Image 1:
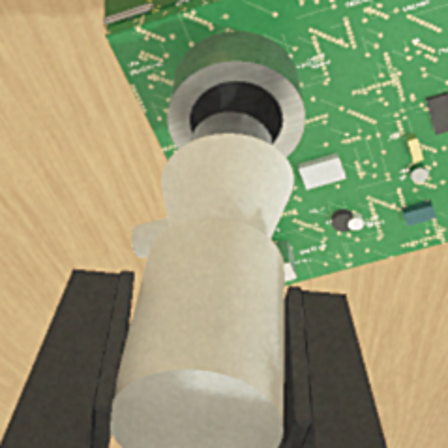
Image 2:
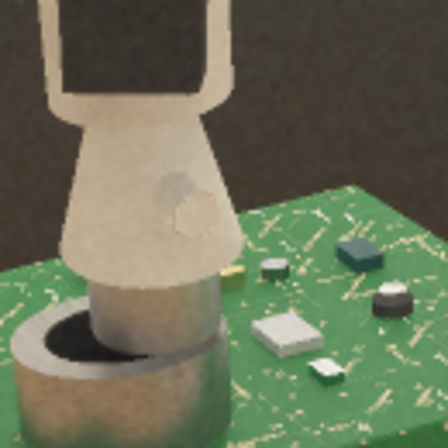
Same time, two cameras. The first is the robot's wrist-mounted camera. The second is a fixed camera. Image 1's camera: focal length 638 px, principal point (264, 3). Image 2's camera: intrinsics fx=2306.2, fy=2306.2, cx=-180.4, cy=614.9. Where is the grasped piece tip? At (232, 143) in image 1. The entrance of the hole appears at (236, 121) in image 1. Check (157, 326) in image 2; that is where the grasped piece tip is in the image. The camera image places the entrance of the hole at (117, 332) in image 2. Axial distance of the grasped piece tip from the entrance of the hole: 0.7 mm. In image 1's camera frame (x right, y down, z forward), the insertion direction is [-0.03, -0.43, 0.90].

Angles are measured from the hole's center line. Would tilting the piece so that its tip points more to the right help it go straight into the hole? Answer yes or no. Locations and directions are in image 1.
no
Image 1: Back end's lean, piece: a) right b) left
b
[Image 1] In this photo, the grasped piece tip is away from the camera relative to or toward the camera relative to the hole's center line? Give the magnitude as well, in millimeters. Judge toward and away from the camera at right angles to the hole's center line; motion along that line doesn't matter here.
Away, 5 mm
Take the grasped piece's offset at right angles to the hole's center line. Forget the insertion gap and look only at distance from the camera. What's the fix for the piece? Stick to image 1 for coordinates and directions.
Move it toward the camera.
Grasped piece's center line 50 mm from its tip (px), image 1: (202, 368)
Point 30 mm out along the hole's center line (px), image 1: (235, 227)
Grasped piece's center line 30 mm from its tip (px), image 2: (141, 112)
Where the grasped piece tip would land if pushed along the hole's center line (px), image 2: (157, 331)
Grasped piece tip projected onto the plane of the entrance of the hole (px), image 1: (232, 141)
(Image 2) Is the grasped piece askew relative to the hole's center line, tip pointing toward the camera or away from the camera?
Away
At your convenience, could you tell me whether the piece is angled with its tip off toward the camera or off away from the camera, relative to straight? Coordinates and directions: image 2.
Away
